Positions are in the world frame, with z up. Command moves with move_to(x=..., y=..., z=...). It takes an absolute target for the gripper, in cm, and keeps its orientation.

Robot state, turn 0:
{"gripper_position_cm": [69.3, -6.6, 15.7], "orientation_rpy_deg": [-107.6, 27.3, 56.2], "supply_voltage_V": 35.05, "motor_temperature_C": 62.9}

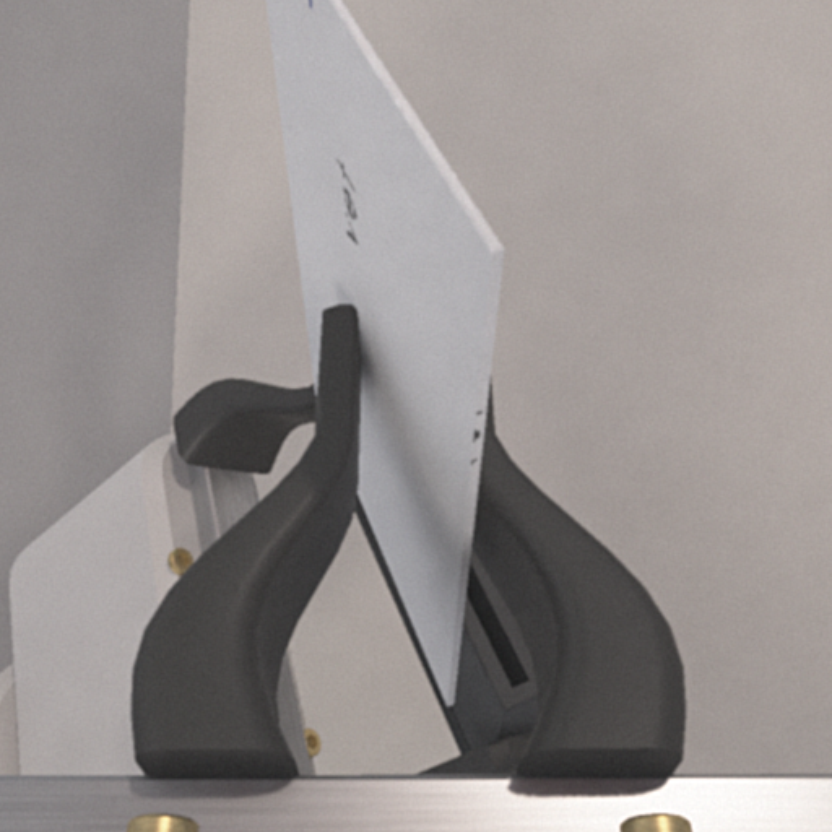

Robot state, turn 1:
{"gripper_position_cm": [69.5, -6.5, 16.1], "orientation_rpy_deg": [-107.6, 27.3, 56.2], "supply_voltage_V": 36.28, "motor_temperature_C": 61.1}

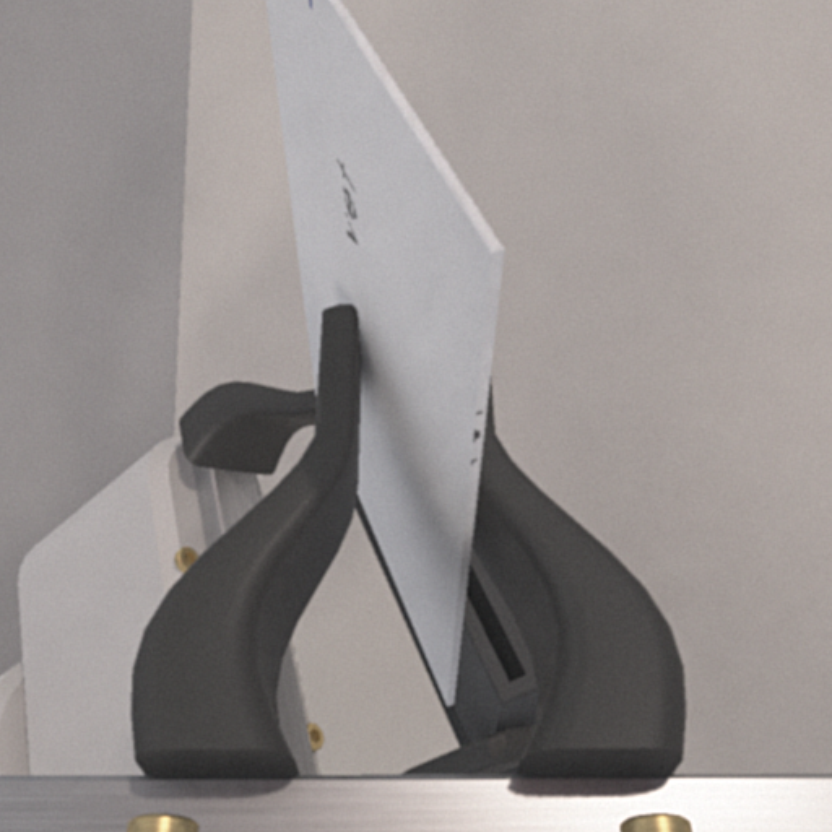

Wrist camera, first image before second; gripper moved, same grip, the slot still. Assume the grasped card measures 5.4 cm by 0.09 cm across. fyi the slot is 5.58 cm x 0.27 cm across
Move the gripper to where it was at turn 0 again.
move_to(x=69.3, y=-6.6, z=15.7)
